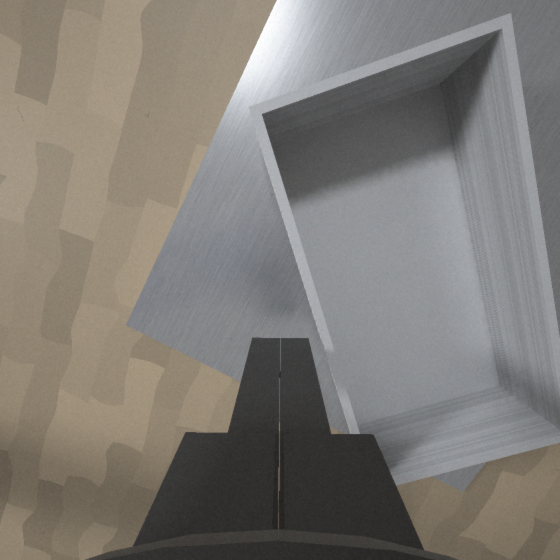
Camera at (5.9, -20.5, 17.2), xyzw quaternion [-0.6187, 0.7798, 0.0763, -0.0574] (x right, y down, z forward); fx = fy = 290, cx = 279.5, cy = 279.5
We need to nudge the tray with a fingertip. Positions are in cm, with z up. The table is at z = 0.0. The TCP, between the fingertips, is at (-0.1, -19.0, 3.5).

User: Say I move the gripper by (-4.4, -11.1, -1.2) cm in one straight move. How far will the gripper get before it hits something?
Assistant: About 0.7 cm

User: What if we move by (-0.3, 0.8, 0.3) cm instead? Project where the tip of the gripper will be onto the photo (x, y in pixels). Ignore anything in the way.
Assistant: (266, 360)
